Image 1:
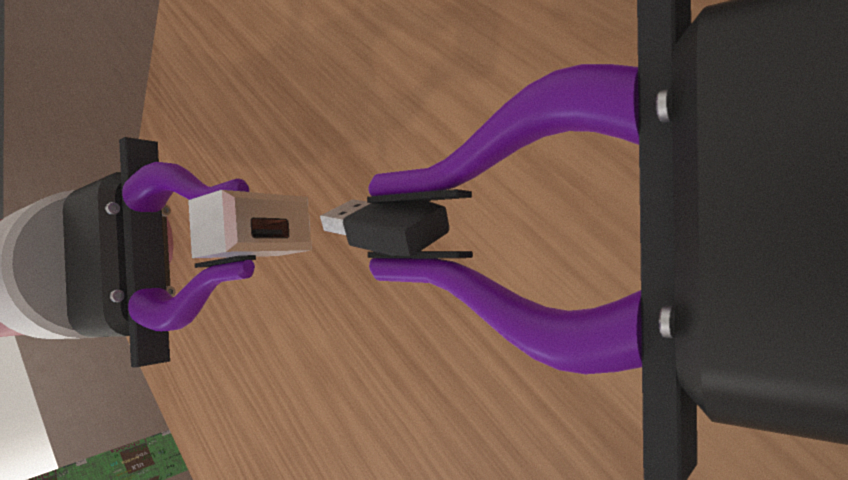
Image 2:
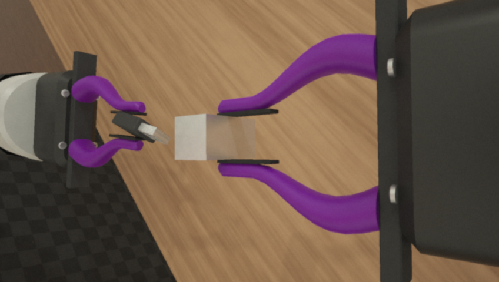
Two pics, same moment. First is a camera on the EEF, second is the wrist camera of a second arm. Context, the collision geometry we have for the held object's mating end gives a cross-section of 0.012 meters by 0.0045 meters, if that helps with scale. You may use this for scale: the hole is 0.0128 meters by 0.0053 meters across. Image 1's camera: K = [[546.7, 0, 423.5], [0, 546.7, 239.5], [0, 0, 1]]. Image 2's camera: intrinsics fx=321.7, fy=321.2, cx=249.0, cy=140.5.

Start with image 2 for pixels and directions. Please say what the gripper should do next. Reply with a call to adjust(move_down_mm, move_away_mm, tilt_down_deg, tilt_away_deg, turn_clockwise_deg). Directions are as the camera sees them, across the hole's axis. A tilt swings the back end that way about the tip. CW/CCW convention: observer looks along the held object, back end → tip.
adjust(-0.2, -2.1, 15, 2, 25)
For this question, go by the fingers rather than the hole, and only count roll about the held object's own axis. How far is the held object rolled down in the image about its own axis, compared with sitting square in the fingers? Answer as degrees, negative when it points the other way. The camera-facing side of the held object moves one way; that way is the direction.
-25
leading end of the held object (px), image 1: (338, 214)
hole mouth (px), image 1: (270, 228)
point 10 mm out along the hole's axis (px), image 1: (291, 223)
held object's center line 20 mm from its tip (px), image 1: (389, 223)
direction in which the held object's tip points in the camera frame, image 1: [-0.74, -0.14, 0.66]
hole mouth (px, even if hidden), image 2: (195, 134)
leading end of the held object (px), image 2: (161, 136)
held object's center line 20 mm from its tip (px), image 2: (138, 127)
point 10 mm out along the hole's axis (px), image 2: (181, 134)
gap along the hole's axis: 28 mm
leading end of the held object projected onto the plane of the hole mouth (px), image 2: (199, 134)
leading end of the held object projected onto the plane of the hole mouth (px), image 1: (276, 228)
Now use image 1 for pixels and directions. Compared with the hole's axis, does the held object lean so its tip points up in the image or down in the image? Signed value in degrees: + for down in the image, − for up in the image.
-14
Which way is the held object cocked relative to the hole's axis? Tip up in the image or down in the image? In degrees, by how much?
14 deg up
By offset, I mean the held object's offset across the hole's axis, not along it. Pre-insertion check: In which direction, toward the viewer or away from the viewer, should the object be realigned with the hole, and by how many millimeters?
Toward the viewer, 2 mm
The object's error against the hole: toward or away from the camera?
Away
